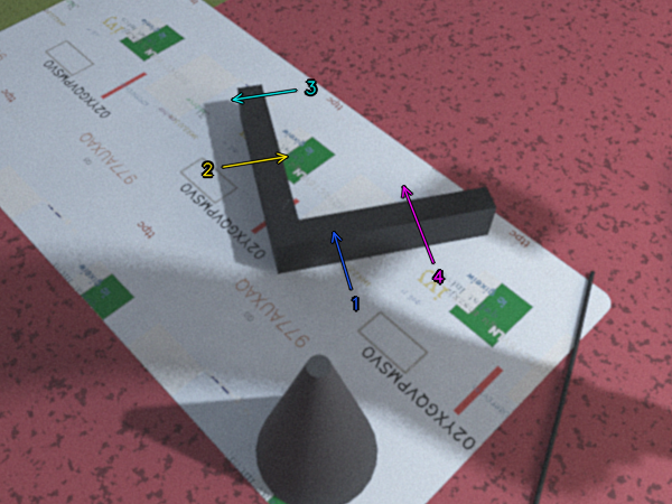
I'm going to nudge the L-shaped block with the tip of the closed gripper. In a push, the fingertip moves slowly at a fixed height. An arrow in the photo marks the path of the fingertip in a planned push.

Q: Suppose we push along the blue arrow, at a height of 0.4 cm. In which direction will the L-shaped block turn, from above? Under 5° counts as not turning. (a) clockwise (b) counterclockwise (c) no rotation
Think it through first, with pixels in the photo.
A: The push goes from (351, 288) to (333, 232).
In the photo, it goes mostly up.
The center of mass is at (326, 197). Projected to the push's height, it's at (326, 207).
The push's line passes through the center of mass.
Pushing up, through the center of mass, slides it with almost no turn.
Answer: c
